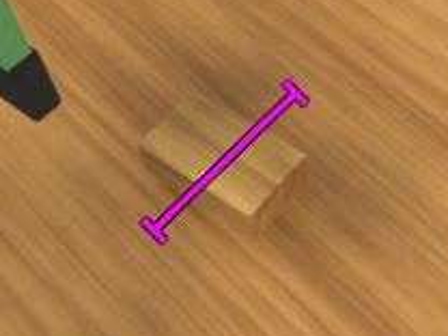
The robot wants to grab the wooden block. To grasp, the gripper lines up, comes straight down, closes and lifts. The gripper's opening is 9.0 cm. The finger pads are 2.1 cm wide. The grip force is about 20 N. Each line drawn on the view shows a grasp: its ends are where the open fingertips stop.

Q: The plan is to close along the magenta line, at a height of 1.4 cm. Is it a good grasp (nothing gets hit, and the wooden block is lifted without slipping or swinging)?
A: Yes
